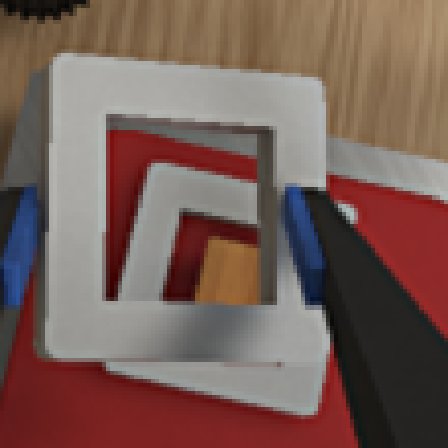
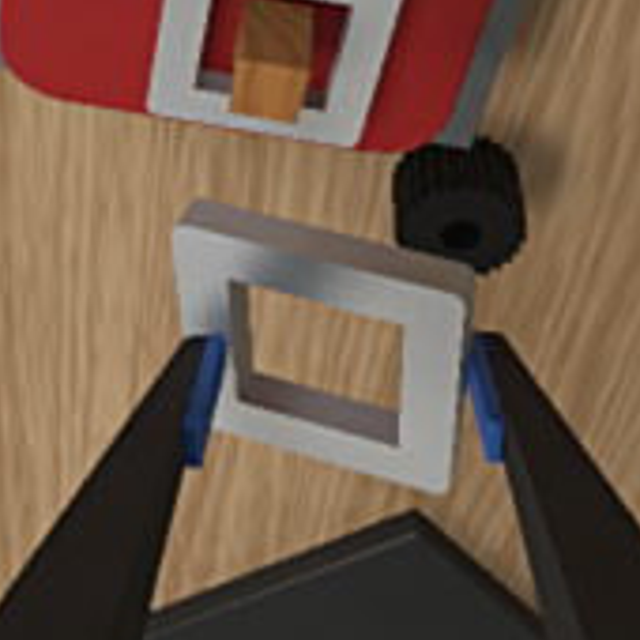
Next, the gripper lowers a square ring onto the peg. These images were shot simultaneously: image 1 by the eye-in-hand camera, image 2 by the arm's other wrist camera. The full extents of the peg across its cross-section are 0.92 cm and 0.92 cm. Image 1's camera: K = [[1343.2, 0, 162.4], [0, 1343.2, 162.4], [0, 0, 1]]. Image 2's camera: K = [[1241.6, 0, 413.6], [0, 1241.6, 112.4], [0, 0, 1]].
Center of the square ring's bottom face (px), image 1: [176, 216]
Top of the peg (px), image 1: [235, 277]
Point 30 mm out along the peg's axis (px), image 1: [249, 242]
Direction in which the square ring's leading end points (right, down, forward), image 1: [-0.35, 0.15, 0.92]
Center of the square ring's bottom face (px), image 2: [331, 334]
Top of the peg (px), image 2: [269, 92]
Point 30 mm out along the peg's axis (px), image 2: [257, 258]
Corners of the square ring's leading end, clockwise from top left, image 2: [191, 193], [478, 265], [459, 464], [209, 391]
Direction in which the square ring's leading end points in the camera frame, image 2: [0.31, -0.56, 0.77]
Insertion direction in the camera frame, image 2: [-0.05, -0.64, 0.77]
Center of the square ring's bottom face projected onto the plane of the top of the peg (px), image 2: [333, 99]
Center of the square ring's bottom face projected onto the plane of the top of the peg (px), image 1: [173, 268]
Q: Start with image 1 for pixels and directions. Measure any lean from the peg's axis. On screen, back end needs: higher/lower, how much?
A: Higher, 2.6°
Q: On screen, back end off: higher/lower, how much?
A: Lower, 2.6°
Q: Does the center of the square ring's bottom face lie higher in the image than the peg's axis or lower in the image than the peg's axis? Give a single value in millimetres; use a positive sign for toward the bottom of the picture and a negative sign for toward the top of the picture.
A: -1.2
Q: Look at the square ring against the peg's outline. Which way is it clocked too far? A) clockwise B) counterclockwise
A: B
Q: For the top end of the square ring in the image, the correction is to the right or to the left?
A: left
